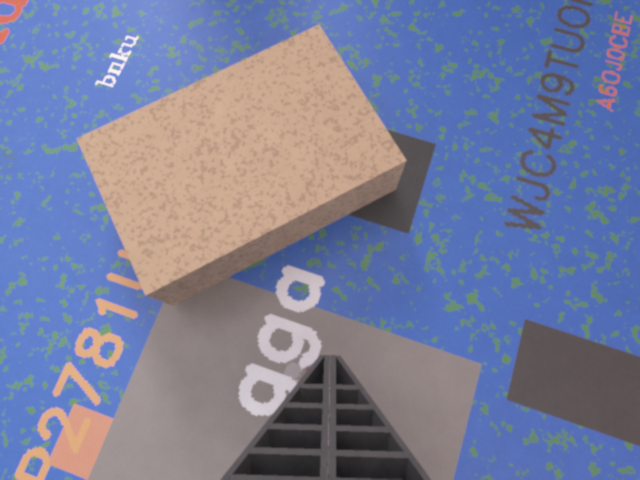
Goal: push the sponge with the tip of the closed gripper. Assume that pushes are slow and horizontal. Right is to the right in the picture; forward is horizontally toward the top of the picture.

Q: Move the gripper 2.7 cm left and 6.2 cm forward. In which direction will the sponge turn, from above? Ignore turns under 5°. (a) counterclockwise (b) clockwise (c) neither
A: c
